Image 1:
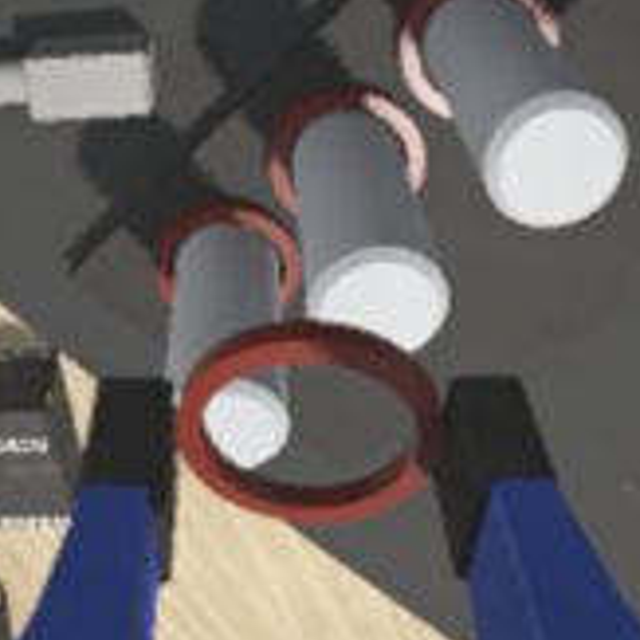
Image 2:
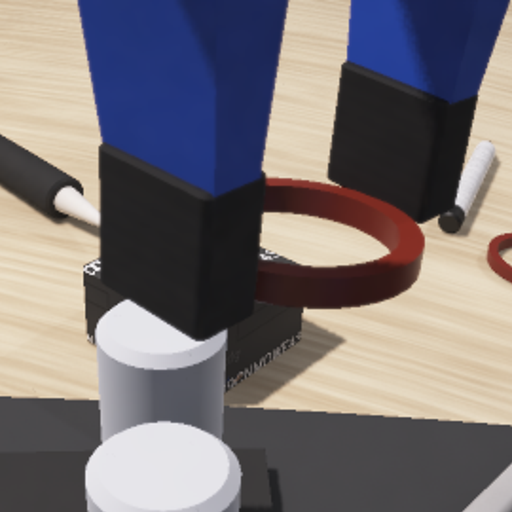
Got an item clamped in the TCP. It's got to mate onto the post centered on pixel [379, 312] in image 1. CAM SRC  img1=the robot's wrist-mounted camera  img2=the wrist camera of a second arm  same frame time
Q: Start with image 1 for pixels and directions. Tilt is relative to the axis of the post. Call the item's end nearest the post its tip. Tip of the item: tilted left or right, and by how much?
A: Right by 5.7°
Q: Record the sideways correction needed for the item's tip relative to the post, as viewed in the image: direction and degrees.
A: Left, 5.7°
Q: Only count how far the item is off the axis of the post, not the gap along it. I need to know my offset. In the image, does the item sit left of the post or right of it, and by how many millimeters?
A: Left of it, 12.5 mm
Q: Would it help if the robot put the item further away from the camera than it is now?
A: Yes
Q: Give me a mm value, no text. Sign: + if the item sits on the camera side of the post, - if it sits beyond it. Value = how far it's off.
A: 12.7
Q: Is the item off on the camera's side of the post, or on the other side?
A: the camera's side
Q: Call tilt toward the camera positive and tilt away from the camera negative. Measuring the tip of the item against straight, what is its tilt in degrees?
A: +1.6°
